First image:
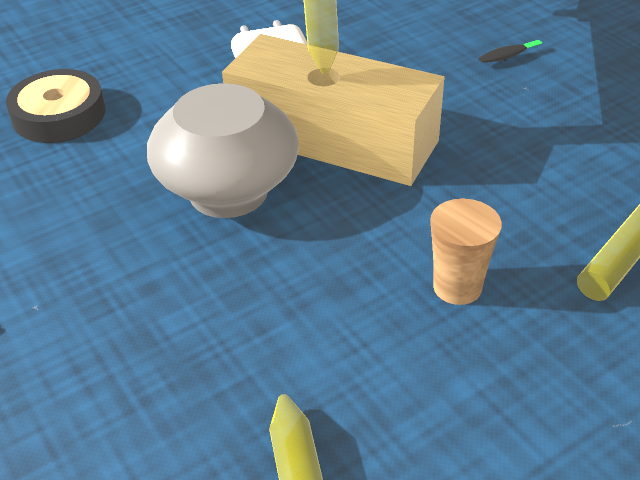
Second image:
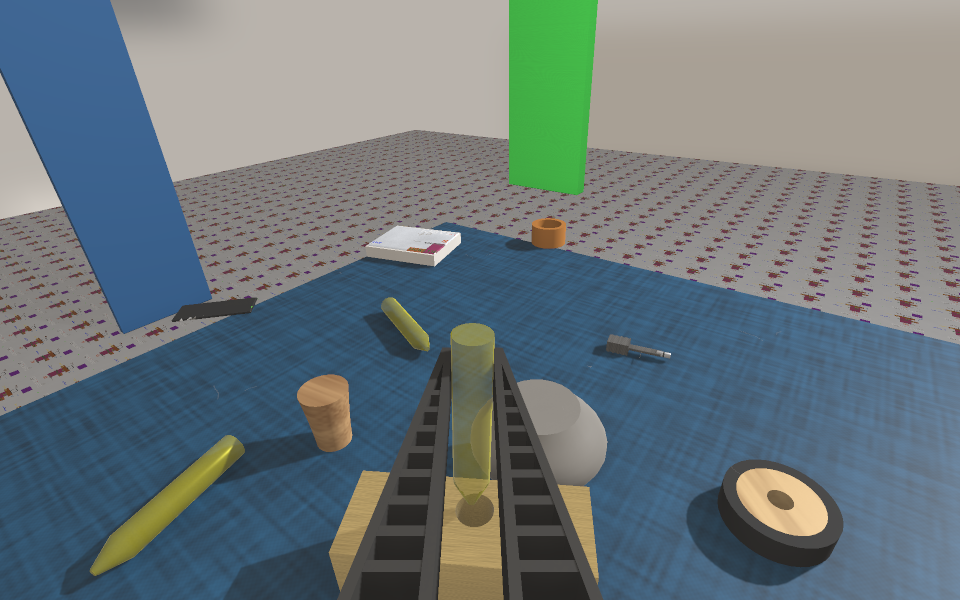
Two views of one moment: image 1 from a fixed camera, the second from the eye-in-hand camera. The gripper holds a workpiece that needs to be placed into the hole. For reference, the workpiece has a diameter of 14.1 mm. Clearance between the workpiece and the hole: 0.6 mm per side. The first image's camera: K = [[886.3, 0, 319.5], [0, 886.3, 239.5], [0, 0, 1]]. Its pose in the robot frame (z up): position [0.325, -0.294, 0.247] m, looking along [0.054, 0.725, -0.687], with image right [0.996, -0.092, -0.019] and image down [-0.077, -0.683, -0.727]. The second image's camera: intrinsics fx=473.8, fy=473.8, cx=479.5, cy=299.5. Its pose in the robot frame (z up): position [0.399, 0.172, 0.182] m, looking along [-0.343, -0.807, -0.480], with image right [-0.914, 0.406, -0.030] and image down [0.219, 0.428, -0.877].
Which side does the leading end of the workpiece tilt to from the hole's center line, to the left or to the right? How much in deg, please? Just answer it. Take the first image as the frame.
Right, 3 degrees

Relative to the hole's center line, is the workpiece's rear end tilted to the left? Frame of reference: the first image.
Yes
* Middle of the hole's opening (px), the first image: (323, 77)
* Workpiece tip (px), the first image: (325, 72)
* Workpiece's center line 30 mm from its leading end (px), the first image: (320, 13)
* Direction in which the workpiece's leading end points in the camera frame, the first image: [0.07, 0.72, 0.69]
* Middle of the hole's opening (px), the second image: (474, 509)
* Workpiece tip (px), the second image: (471, 501)
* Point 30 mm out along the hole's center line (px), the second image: (471, 455)
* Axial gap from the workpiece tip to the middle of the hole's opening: 3.6 mm
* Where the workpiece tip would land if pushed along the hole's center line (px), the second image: (471, 507)
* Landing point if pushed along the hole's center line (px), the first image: (325, 78)
